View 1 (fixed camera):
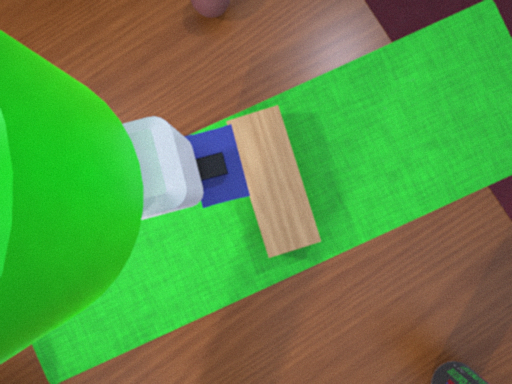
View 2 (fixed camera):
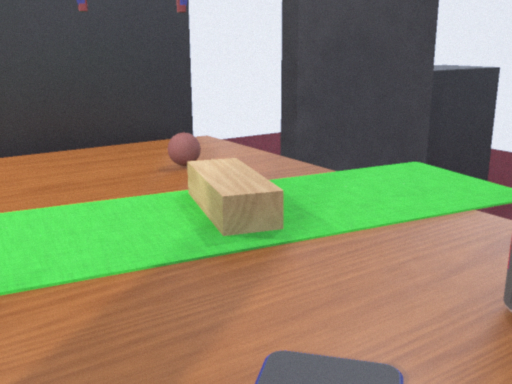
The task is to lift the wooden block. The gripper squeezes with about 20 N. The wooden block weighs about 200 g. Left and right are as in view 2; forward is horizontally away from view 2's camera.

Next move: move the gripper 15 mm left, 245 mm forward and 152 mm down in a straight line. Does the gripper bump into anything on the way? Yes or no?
No
